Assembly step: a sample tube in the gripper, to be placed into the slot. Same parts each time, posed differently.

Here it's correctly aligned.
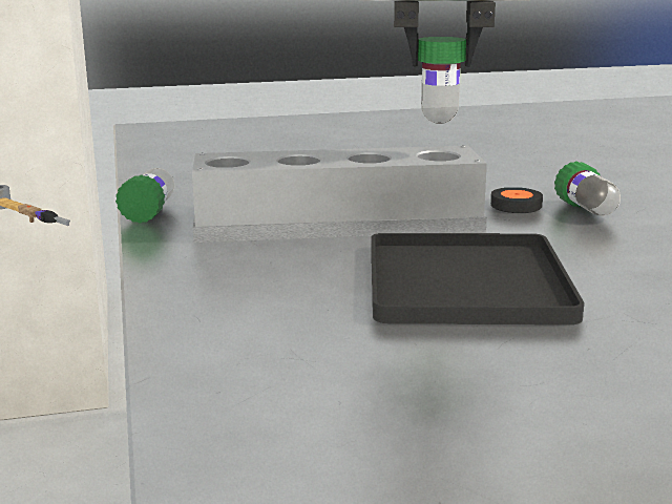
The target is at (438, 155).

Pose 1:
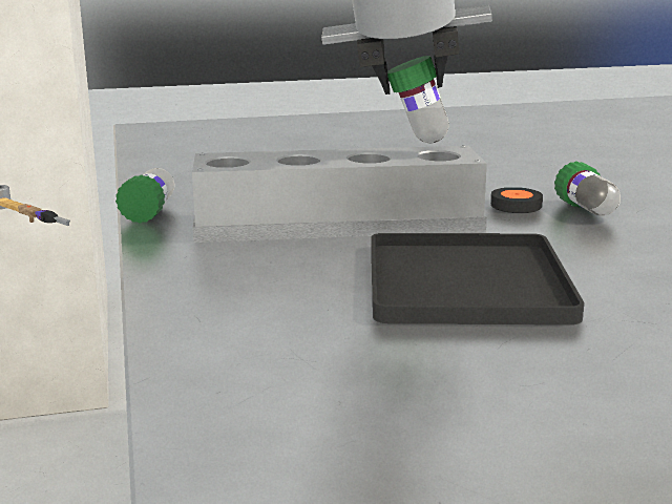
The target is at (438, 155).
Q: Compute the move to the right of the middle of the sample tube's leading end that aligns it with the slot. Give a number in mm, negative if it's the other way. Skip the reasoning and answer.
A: 2
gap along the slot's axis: 10 mm

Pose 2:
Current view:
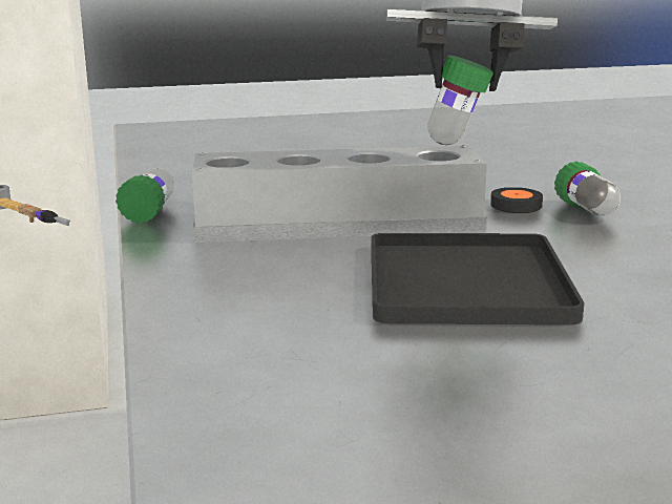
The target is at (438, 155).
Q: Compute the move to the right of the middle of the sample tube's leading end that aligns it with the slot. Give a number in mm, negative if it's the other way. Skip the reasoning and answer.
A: -1
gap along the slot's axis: 12 mm

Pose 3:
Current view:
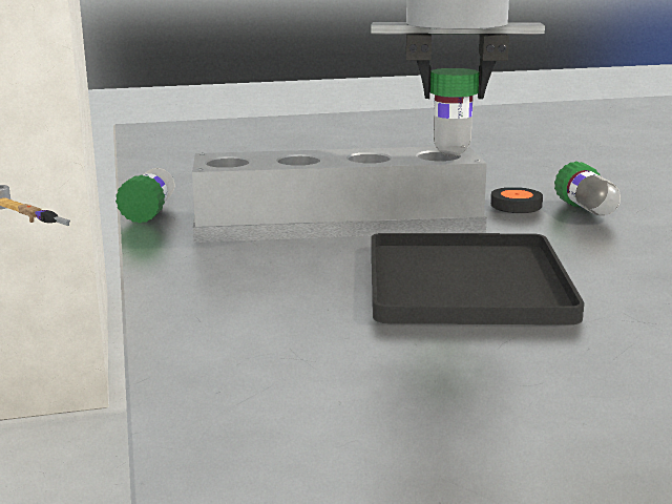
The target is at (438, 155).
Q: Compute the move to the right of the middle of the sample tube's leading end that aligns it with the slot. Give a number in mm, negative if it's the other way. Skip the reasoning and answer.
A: -10
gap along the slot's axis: 4 mm

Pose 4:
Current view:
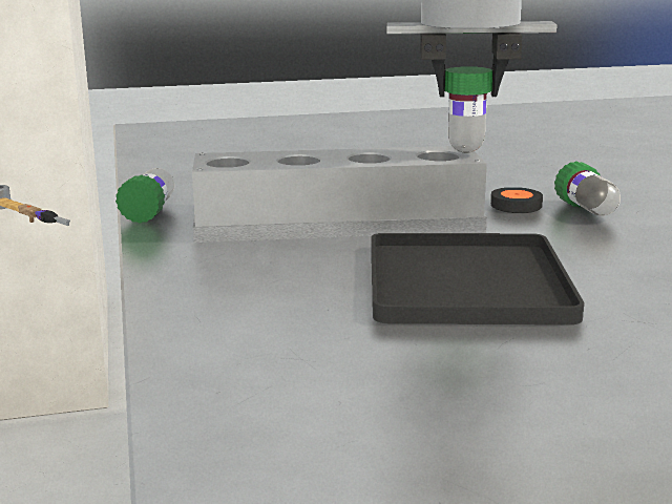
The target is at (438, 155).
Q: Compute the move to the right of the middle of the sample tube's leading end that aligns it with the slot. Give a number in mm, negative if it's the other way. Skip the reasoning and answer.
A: -21
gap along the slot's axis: 3 mm

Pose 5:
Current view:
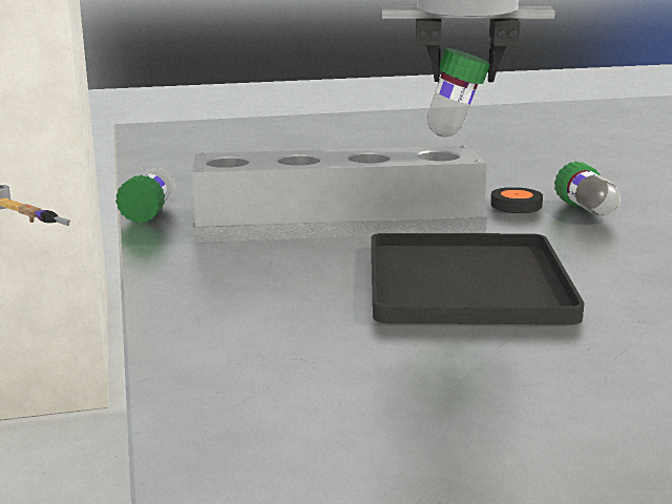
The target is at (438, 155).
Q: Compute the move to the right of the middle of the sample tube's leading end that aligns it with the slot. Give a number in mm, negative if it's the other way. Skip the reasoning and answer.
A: 0
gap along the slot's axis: 16 mm
